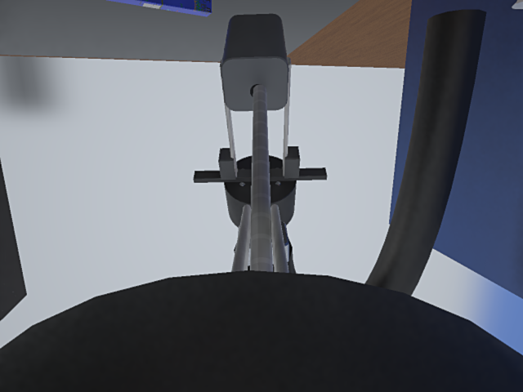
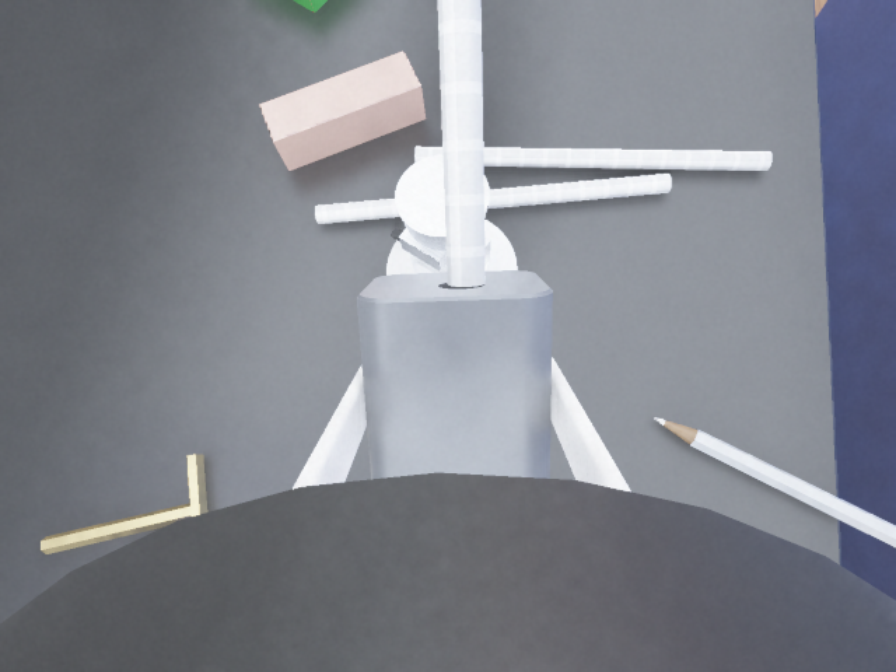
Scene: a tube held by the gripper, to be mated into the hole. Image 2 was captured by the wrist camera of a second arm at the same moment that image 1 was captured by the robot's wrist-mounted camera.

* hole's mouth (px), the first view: (258, 91)
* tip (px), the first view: (259, 90)
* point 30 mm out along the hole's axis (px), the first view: (258, 116)
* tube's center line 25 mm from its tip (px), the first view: (260, 112)
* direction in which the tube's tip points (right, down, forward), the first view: [-0.01, -0.75, 0.66]
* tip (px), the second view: (466, 283)
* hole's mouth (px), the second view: (461, 285)
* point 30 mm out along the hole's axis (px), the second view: (457, 149)
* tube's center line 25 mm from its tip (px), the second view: (463, 171)
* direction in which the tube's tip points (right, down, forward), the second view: [0.03, 0.96, 0.28]
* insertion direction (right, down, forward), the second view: [0.04, 0.96, 0.26]
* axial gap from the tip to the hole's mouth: 0 mm
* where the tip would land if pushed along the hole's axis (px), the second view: (466, 284)
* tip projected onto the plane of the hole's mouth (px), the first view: (259, 90)
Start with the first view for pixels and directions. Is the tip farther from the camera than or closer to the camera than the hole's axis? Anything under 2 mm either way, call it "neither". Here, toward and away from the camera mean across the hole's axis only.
neither
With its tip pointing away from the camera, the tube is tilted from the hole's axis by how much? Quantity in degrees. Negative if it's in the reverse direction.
-1.0
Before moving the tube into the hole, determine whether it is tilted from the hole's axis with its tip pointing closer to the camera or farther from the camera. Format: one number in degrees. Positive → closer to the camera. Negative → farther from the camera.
1.0
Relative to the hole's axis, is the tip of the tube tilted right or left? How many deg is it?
0.1 degrees left
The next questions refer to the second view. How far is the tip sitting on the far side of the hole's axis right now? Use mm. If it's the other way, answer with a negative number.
1
